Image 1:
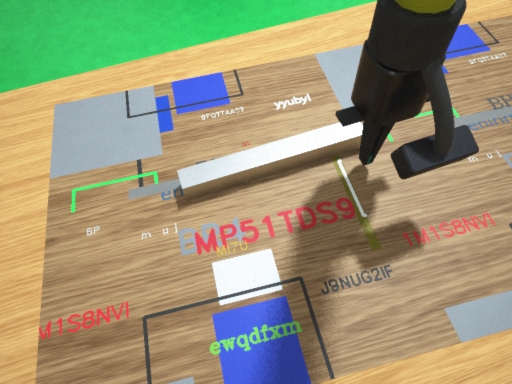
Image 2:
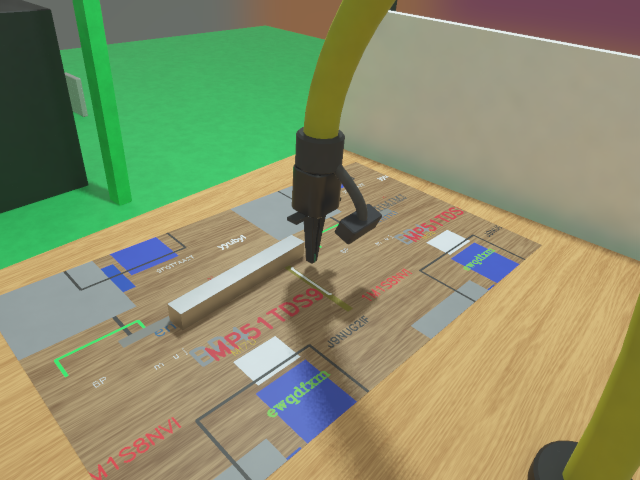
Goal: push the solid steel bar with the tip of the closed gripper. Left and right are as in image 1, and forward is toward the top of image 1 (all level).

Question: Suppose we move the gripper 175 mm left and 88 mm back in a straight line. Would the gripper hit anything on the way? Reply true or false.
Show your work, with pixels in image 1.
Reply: Path of the gripper's tip: (365, 160) to (203, 235)
Height above the table: 9 mm to 9 mm
Nothing is in the way.
Answer: false
